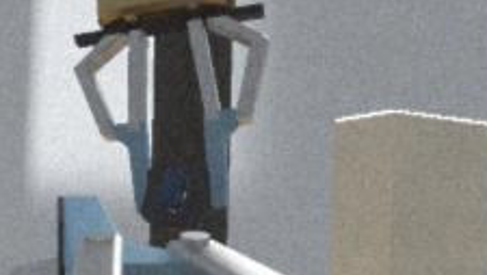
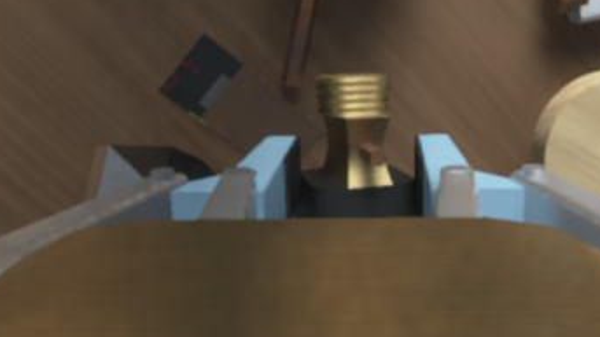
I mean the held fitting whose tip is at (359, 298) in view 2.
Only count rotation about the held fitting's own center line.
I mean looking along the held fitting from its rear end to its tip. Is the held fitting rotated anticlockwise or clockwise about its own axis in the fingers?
anticlockwise

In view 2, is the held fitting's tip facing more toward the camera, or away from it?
away

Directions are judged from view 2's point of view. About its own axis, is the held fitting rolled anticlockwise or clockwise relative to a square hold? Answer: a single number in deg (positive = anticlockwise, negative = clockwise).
17

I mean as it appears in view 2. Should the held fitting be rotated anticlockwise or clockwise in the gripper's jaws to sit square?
clockwise

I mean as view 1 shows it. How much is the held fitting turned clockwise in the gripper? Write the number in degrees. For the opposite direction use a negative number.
17
